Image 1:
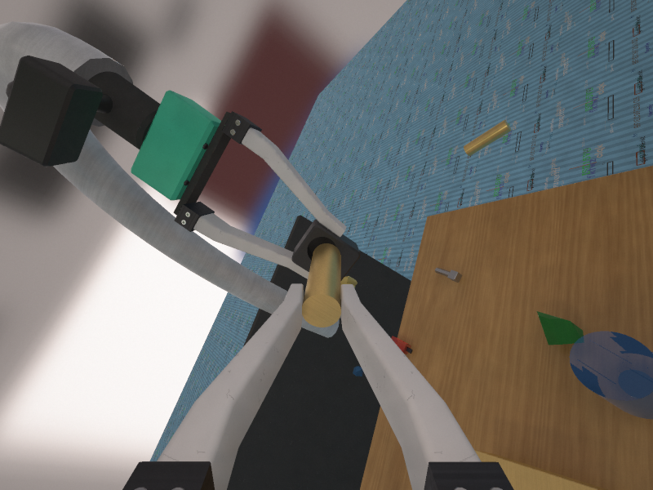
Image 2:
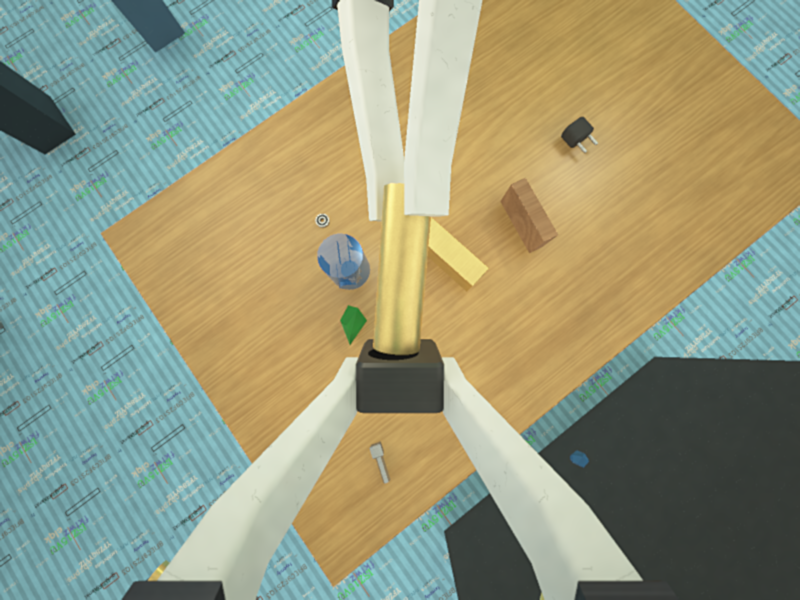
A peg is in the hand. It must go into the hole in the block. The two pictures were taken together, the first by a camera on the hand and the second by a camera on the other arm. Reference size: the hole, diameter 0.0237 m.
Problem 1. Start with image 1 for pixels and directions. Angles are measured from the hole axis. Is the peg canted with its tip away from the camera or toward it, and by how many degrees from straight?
Tip toward the camera, 3°
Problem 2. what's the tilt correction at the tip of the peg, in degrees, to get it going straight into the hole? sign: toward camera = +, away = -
-3°
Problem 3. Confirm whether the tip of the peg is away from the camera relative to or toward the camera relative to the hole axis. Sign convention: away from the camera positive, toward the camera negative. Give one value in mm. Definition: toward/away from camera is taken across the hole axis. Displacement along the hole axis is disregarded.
+4.3
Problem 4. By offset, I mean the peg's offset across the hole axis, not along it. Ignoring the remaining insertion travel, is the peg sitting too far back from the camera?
Yes.
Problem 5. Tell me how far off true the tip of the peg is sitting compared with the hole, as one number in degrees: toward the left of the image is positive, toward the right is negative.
-3°
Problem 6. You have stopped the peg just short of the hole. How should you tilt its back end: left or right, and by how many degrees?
Right, 3°
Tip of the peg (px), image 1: [326, 256]
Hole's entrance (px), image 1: [321, 250]
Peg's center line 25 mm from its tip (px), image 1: [325, 270]
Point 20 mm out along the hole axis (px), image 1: [321, 260]
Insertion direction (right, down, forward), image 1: [-0.01, -0.33, 0.94]
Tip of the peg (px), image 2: [396, 347]
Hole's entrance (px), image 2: [393, 352]
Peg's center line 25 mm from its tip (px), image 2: [400, 296]
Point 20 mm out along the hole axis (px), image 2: [393, 310]
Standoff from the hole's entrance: 1.0 mm
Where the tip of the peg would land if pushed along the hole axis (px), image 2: [396, 349]
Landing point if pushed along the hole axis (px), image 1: [326, 255]
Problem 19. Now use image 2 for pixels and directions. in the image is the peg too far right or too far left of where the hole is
too far right
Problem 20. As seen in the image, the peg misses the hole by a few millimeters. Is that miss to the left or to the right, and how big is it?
To the right, 1.5 mm
